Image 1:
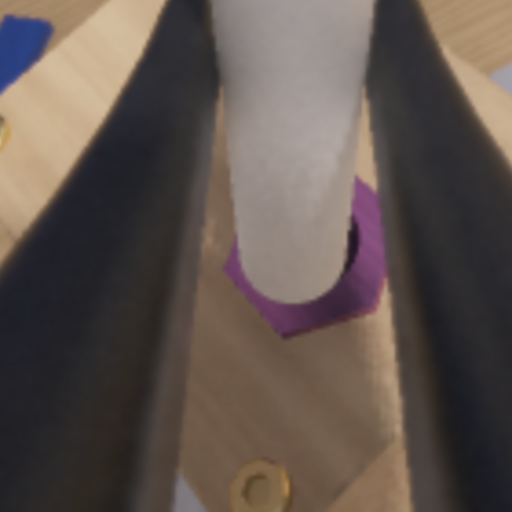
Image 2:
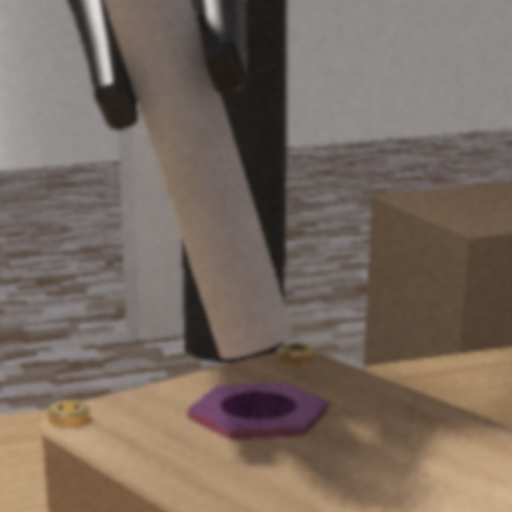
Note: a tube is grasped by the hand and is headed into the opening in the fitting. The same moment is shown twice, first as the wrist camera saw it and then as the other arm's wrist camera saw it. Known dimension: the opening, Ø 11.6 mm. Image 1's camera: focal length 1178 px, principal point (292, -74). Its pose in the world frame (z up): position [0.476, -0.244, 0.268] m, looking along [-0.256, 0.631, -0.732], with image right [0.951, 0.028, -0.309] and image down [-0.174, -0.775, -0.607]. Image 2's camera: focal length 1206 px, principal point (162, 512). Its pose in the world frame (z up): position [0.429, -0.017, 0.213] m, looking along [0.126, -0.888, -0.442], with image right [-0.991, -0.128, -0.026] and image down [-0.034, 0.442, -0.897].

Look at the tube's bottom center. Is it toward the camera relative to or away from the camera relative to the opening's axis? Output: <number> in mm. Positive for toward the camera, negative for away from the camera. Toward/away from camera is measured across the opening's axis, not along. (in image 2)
-4.4
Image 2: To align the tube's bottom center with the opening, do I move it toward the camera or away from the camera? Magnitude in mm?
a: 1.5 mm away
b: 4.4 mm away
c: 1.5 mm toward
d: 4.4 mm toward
d
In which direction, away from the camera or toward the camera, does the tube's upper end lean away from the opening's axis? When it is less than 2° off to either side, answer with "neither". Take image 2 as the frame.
away
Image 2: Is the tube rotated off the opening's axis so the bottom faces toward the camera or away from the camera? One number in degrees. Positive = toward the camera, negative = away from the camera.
6.1
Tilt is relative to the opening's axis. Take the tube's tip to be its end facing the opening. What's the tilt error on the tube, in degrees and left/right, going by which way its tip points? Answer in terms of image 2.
17.8° right
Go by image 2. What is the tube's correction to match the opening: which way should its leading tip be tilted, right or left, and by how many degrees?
Left, 17.8 degrees
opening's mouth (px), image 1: (310, 242)
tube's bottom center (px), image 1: (292, 249)
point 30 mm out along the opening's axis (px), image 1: (216, 113)
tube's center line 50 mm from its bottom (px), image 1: (292, 12)
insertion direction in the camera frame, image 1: [0.31, 0.61, 0.73]
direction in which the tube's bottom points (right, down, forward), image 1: [0.00, 0.56, 0.83]
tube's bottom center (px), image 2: (256, 344)
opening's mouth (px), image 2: (258, 405)
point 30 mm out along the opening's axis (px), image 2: (260, 203)
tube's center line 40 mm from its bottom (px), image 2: (171, 76)
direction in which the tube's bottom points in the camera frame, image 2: [0.32, 0.90, 0.30]
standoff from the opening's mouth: 8.1 mm
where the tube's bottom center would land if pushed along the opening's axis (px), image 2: (256, 394)
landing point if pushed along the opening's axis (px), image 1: (315, 279)
